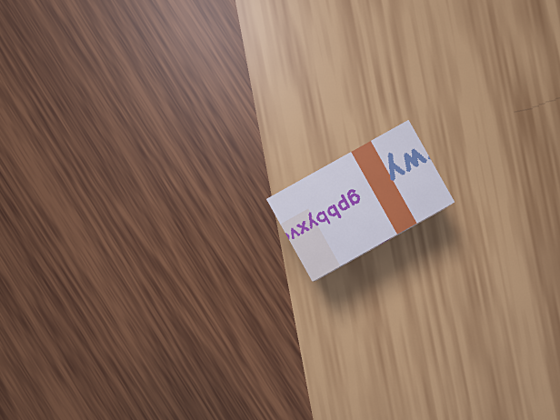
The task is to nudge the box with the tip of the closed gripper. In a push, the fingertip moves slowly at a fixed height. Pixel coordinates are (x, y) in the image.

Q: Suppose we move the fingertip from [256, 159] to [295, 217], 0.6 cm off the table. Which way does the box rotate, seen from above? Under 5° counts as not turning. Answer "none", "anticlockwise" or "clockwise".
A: anticlockwise
